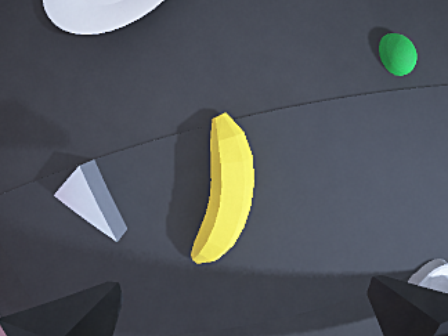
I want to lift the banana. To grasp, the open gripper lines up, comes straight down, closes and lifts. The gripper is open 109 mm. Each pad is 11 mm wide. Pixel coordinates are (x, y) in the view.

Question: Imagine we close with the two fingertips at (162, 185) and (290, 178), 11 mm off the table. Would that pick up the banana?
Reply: Yes.
